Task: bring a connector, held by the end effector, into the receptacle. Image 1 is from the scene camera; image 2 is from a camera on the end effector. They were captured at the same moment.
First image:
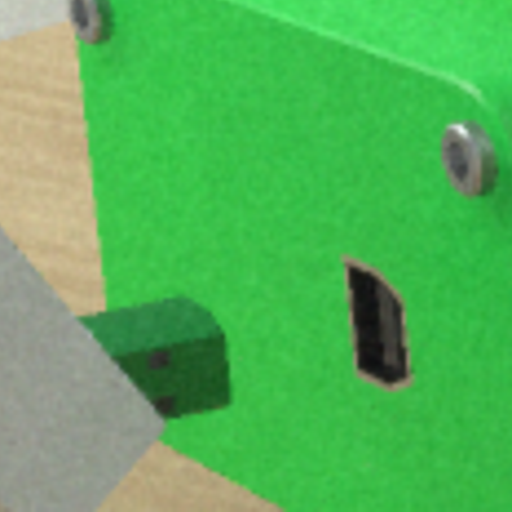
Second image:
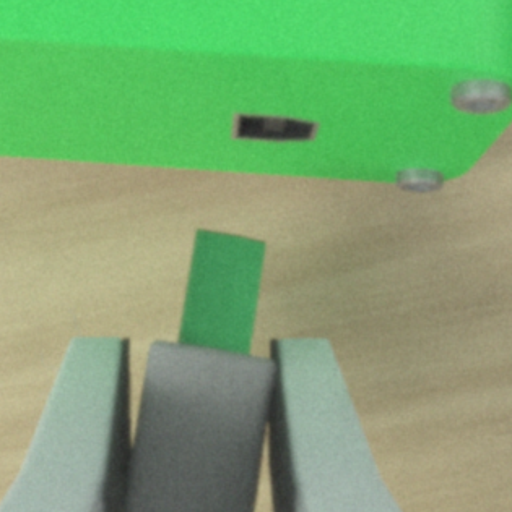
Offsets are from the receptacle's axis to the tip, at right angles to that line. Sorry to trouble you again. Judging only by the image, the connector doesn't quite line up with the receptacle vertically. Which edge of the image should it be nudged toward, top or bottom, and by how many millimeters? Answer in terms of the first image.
Bottom, 1 mm
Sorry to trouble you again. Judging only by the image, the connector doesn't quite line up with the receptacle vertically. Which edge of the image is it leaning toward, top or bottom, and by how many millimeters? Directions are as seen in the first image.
Top, 1 mm
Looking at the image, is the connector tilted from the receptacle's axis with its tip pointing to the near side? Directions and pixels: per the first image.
yes
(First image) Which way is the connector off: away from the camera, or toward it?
away
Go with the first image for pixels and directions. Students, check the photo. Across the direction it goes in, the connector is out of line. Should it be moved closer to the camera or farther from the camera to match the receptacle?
Closer
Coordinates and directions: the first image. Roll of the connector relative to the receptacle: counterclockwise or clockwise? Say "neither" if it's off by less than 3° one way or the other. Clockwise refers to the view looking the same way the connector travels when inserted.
neither
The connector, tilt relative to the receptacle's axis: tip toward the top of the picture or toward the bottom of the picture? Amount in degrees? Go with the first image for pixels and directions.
1.6° down
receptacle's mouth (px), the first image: (378, 328)
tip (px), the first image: (211, 356)
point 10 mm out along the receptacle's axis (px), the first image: (263, 355)
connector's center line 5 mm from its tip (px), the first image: (151, 368)
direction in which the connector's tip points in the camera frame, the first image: [0.97, -0.15, 0.20]
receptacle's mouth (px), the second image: (274, 128)
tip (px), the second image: (230, 240)
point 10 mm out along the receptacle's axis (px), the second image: (269, 219)
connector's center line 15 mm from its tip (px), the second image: (208, 384)
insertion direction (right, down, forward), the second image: [0.08, -0.96, 0.28]
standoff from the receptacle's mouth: 12 mm
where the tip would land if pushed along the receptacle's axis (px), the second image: (238, 127)
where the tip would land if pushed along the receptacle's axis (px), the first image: (354, 323)
